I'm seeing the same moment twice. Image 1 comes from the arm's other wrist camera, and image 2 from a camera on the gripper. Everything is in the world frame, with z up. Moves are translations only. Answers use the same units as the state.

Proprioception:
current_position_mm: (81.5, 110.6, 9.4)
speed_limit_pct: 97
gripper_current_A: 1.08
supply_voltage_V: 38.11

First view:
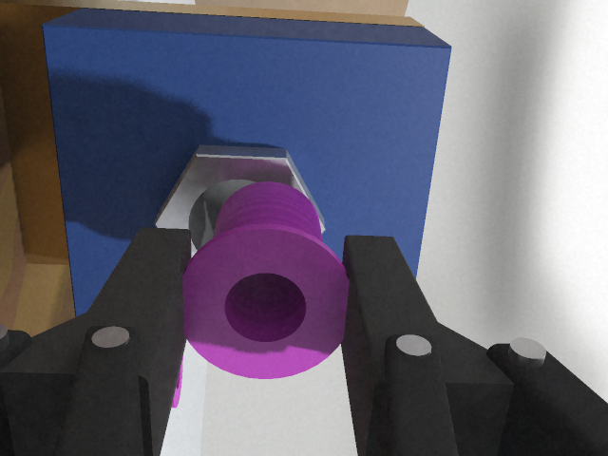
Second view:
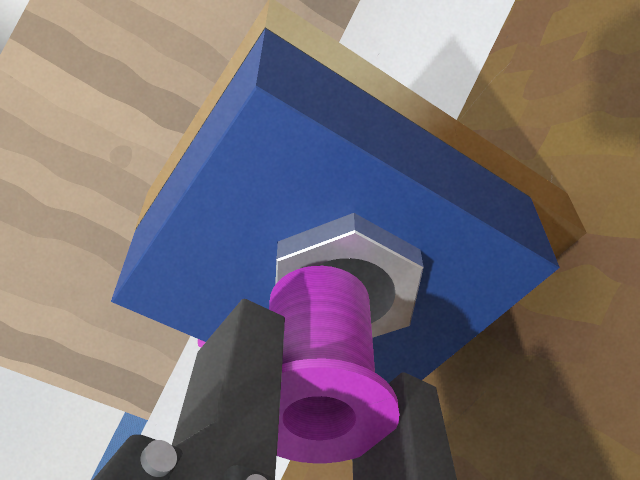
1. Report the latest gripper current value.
1.08 A
